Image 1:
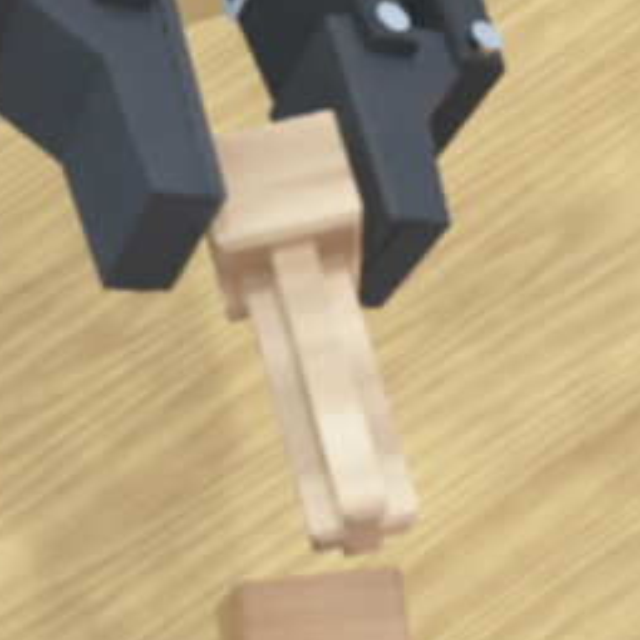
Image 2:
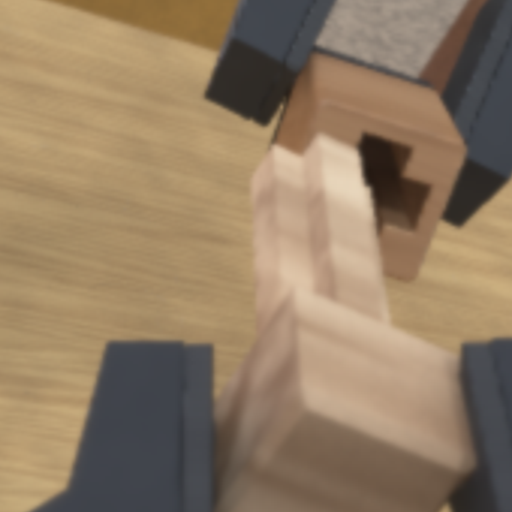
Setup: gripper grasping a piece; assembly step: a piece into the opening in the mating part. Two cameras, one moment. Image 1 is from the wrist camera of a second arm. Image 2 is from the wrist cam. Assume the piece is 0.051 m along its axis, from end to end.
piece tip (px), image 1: (366, 537)
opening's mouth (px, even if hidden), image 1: (303, 585)
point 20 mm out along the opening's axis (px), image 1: (279, 410)
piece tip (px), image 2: (310, 179)
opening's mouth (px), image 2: (368, 193)
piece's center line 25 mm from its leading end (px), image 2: (323, 314)
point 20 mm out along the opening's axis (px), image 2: (387, 255)
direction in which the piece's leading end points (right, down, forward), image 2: [0.00, -0.55, 0.83]
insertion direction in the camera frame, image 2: [-0.01, -0.34, 0.94]
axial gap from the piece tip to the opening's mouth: 4.6 mm
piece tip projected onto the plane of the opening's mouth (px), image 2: (307, 166)
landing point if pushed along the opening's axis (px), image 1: (371, 577)
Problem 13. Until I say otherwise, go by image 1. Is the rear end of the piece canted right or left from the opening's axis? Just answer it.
left
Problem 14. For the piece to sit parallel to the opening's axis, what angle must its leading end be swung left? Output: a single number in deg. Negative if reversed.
7
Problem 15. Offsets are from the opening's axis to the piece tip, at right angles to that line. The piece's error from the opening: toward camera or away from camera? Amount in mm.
Away from camera, 0.9 mm.
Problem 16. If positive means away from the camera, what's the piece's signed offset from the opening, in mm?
+0.9 mm
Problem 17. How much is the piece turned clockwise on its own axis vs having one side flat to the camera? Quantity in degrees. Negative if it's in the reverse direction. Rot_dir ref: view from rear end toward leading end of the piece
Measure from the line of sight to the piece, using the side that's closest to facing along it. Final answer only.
-7
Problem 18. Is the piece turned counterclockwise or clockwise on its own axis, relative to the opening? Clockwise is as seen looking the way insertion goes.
clockwise
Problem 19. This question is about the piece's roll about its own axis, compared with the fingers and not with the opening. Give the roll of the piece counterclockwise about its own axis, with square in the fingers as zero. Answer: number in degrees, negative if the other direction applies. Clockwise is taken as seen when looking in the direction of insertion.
-28
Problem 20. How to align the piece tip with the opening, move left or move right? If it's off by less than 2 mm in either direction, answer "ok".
left
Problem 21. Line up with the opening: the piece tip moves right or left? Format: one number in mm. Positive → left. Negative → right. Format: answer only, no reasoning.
7.6
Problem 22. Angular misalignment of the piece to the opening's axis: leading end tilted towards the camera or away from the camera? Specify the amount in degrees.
12 deg towards
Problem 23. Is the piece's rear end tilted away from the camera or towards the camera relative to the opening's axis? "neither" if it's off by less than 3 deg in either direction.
away
